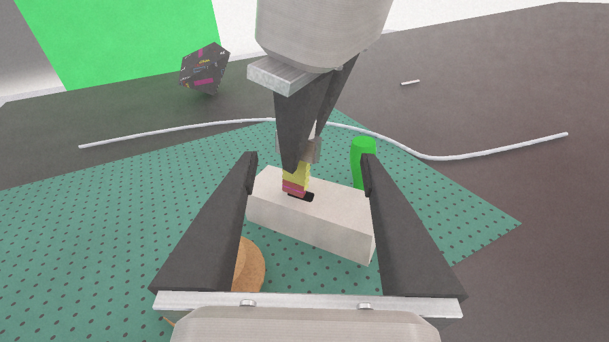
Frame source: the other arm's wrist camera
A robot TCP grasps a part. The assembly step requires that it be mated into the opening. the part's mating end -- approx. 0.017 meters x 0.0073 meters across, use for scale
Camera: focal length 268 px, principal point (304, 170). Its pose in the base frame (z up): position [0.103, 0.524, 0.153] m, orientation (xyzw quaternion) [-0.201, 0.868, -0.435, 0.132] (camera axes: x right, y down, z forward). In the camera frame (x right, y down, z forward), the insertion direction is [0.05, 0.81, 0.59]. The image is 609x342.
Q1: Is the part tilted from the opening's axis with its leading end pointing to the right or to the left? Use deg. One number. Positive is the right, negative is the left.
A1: -8

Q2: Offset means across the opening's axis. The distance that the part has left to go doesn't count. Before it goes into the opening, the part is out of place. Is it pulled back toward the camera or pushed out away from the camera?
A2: Pushed out

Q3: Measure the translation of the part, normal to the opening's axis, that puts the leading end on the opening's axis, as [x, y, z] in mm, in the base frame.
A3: [-5.0, -1.1, 0.0]

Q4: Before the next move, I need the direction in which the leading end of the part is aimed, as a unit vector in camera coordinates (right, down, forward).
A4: [-0.07, 0.86, 0.50]

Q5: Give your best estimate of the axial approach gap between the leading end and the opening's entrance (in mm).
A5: 1 mm

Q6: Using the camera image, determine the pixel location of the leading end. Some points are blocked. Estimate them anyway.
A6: (294, 192)

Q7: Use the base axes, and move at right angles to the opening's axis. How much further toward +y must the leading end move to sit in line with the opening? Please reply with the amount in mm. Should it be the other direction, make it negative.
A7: -1

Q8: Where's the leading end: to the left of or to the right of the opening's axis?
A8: left

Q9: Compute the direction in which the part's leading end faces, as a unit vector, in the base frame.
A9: [0.06, 0.15, -0.99]

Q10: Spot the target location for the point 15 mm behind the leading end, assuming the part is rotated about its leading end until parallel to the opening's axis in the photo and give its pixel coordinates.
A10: (292, 175)

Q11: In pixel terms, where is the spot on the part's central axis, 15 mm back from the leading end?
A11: (295, 173)

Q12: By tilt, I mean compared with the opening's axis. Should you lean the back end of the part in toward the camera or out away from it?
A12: toward

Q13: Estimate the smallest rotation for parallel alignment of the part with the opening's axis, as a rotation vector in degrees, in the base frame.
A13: [-9, 4, 0]

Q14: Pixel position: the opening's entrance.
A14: (301, 194)

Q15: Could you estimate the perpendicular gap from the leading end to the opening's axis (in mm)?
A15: 5 mm
